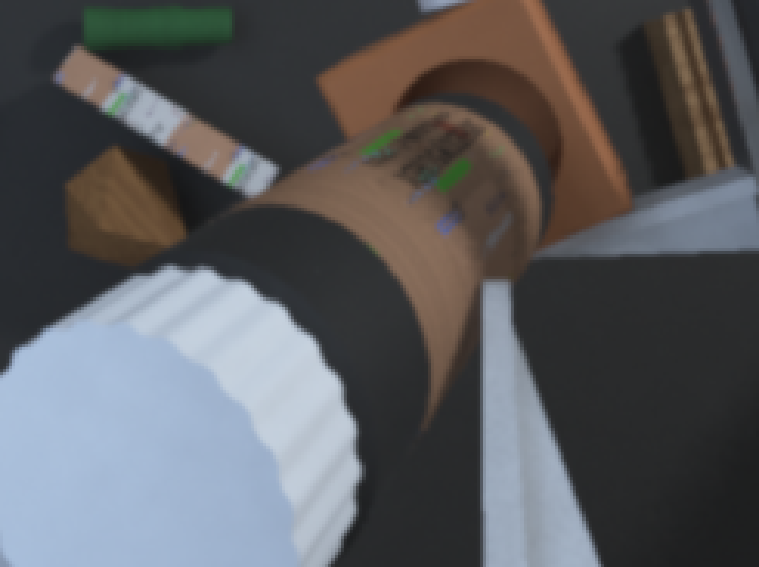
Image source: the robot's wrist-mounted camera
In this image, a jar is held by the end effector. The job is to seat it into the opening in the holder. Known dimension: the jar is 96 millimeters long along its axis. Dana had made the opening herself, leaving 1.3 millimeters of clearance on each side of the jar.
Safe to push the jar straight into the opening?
No. Swing the jar's back end 12° to the right and 5° nearer to the camera, pivoting on its leading end. Then push it straight in.
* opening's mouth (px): (473, 145)
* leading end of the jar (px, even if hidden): (463, 183)
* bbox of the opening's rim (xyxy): [386, 58, 561, 231]
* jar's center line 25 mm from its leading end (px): (416, 228)
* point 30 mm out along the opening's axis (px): (457, 188)
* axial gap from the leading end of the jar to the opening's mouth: 24.0 mm
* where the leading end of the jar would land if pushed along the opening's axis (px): (475, 149)
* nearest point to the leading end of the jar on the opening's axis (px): (461, 178)
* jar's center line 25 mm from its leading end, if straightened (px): (447, 230)
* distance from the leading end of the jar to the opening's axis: 1.0 mm
